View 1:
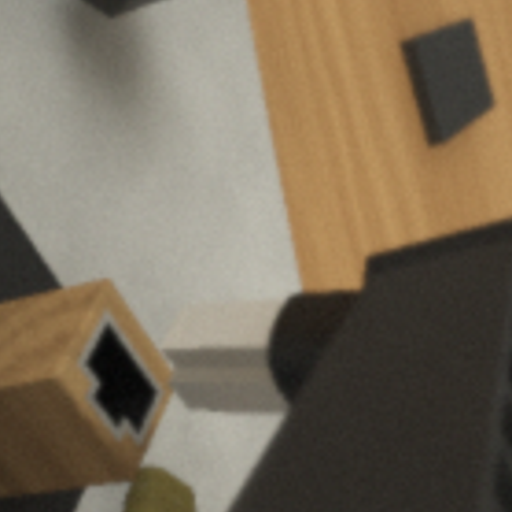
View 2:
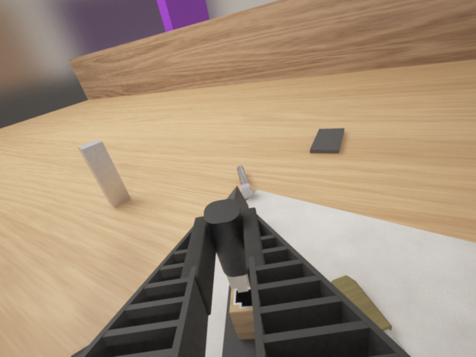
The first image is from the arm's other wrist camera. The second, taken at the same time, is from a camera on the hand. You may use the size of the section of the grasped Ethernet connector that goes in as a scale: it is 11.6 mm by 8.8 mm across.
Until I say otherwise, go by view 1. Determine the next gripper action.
Swing the grasped Ethernet connector's back end 7 degrees up in the image and 5 degrees farther from the camera, pivoting on its leading end. Turn it 6 degrees clockwise, as seen from its back end. Move the grasped Ethernet connector 1 mm down in the image. Then slide it straight in.
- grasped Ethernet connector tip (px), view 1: (195, 359)
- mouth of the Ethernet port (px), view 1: (122, 378)
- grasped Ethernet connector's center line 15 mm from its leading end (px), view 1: (302, 357)
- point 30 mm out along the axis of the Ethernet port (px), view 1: (338, 339)
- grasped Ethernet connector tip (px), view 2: (242, 281)
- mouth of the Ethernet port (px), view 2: (247, 295)
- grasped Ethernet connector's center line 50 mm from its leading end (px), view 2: (222, 214)
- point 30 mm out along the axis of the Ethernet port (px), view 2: (235, 255)
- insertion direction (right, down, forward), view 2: [0.19, 0.85, 0.49]
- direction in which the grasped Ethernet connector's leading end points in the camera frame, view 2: [0.16, 0.77, 0.62]
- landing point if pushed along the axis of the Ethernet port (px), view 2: (246, 294)
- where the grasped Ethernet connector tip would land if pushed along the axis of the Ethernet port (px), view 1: (121, 372)

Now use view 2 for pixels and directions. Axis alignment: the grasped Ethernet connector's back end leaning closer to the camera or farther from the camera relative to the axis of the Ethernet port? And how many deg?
closer, 9 degrees

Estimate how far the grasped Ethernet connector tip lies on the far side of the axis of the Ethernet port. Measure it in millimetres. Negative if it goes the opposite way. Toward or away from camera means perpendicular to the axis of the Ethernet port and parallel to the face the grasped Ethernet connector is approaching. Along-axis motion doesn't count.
1

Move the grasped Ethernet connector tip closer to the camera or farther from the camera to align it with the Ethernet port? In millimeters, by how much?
closer, 1 mm
